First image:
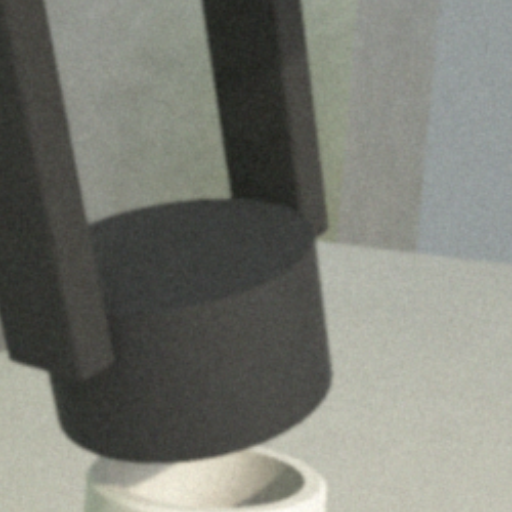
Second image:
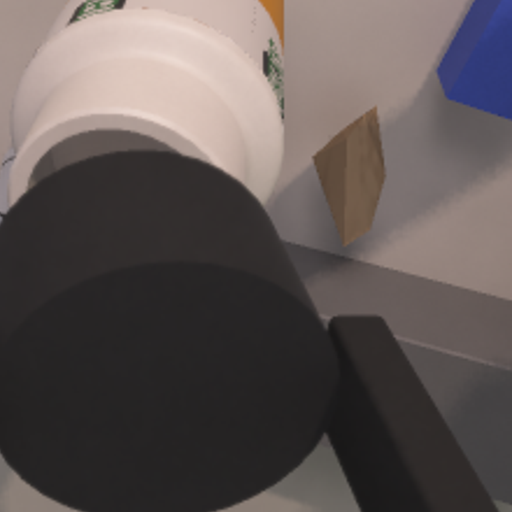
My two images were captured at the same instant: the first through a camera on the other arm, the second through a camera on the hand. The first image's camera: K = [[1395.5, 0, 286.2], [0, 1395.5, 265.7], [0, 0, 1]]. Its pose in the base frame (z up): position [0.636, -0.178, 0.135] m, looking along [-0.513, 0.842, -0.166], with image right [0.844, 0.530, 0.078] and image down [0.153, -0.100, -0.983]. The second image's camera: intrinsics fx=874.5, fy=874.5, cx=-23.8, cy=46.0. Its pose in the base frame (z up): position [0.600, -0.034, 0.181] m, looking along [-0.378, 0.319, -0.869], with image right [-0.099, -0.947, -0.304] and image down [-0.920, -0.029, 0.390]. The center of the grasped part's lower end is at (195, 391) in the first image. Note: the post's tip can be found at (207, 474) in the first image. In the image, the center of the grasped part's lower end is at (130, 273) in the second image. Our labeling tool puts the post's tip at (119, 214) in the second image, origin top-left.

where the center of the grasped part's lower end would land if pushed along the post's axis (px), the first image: (189, 478)
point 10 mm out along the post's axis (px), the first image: (211, 408)
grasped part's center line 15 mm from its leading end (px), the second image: (150, 355)

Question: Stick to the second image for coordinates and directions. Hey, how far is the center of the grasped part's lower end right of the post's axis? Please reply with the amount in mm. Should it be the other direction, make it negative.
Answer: 3.7

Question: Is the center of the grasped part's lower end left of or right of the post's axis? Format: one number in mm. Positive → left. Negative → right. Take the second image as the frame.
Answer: -3.7
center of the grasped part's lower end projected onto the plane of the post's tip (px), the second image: (143, 219)
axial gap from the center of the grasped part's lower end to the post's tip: 13.1 mm
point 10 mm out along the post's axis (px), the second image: (107, 253)
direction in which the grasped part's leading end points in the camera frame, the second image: [0.00, -0.42, 0.91]
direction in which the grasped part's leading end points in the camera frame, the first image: [0.12, 0.91, 0.39]
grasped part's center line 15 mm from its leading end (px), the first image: (179, 297)
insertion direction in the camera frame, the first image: [-0.08, 0.98, 0.17]

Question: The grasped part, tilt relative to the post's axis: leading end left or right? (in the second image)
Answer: left

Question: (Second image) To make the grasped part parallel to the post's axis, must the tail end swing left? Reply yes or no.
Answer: yes

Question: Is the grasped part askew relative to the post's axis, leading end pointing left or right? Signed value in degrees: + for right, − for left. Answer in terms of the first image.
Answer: 12
